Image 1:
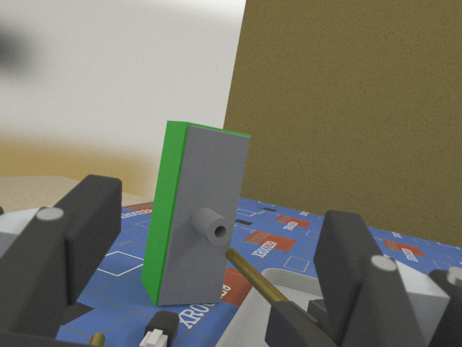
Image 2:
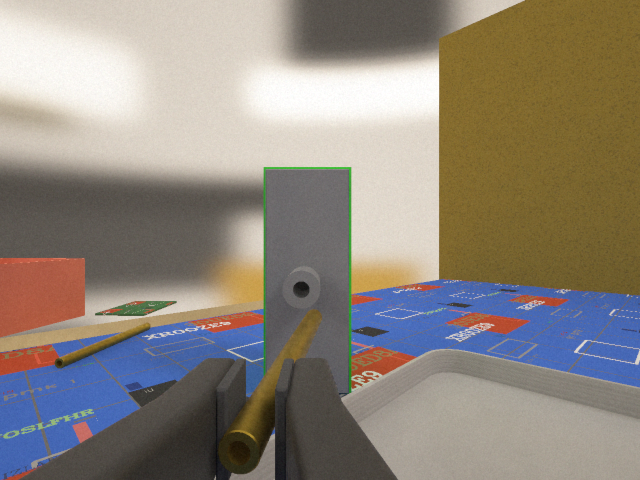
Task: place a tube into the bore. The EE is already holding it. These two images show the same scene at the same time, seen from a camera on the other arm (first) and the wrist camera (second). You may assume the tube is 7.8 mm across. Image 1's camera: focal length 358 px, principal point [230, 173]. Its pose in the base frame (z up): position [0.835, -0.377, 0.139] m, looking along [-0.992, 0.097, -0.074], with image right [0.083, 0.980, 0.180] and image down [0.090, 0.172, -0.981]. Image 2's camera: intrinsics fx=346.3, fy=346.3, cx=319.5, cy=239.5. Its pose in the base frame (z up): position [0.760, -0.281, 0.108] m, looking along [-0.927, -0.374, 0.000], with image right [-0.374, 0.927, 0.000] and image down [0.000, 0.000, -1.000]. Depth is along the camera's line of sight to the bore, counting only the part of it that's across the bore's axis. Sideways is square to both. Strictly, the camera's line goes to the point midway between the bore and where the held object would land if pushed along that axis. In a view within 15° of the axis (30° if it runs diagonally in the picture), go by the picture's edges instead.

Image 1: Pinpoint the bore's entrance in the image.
[220, 232]
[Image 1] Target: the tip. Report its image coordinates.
[230, 253]
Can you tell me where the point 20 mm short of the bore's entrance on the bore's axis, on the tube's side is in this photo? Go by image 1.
[234, 241]
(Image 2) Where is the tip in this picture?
[313, 317]
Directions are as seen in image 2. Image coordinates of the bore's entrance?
[301, 289]
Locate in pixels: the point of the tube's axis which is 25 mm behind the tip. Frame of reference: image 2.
[306, 331]
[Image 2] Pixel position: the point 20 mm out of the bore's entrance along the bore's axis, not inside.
[298, 296]
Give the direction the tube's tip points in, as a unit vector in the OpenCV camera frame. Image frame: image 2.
[0.11, 0.00, 0.99]
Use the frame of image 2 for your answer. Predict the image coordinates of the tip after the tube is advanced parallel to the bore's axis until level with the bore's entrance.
[314, 313]
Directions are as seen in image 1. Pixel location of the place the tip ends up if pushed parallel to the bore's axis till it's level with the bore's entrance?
[225, 249]
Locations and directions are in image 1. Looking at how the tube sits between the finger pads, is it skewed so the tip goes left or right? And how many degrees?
right, 6.1°
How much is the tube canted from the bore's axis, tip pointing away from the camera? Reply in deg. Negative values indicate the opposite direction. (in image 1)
5.3
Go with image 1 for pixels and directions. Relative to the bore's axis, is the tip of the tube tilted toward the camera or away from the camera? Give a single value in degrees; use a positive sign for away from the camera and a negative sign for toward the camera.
5.3
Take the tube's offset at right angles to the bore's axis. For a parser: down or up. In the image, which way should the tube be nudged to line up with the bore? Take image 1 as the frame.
up
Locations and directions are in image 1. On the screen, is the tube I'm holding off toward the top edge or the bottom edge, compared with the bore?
bottom
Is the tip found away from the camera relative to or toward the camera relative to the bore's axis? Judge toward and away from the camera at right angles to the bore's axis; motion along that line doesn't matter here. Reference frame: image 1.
away
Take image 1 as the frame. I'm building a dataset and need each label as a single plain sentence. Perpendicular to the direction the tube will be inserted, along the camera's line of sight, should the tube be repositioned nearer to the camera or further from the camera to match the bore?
It should be repositioned nearer to the camera.
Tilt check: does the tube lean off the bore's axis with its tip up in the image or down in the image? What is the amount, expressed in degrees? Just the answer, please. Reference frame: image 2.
up, 0.1°
